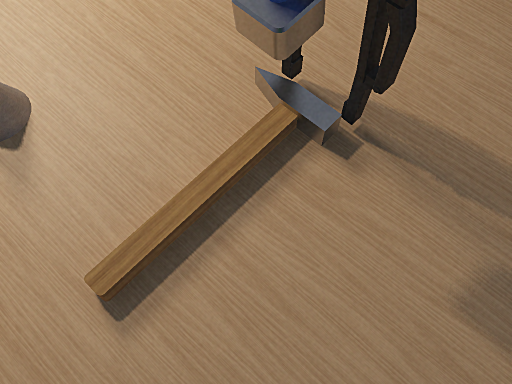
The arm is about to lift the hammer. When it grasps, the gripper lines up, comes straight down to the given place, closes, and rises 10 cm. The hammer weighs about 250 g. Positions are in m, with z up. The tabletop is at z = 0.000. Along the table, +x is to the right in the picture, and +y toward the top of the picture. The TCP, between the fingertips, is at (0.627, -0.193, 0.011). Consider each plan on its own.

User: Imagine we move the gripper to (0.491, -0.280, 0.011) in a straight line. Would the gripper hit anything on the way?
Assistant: Yes

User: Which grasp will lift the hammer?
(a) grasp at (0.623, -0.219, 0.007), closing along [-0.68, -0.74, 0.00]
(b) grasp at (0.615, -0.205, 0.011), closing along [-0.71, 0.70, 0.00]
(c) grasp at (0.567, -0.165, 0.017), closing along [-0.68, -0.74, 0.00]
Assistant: (a)

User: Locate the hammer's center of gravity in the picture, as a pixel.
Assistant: (287, 118)

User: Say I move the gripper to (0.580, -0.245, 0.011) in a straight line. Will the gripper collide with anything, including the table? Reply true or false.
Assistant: true

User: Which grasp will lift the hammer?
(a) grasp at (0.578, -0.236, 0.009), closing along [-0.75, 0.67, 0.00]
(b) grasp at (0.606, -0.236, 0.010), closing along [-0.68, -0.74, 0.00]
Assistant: (a)

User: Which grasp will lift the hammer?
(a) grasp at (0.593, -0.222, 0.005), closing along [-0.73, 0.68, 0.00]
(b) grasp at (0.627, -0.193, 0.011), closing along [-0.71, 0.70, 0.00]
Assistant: (a)

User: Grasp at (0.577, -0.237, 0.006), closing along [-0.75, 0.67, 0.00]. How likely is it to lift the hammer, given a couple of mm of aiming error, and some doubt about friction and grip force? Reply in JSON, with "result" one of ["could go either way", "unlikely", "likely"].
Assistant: {"result": "likely"}

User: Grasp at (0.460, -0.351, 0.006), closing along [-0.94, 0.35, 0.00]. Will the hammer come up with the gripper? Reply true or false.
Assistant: false
